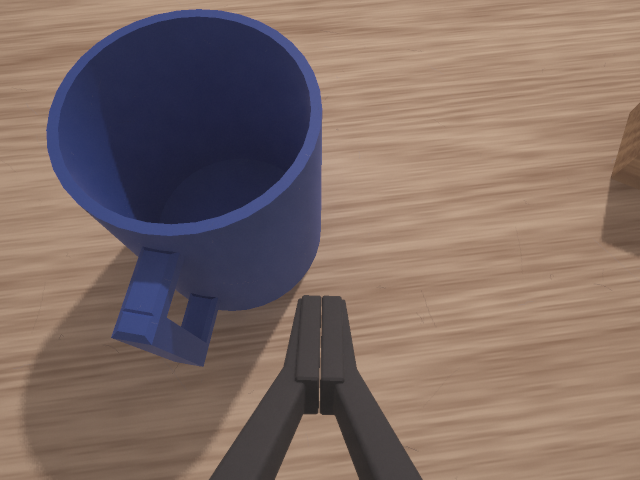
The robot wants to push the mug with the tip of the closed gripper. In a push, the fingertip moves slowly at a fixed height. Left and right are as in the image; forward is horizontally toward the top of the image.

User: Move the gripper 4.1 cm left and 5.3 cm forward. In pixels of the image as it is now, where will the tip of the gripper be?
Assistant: [197, 154]

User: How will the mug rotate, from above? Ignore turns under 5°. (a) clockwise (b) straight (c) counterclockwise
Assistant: b

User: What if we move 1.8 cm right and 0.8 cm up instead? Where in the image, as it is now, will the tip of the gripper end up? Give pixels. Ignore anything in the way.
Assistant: [389, 305]

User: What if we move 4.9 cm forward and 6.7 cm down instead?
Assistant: [320, 239]
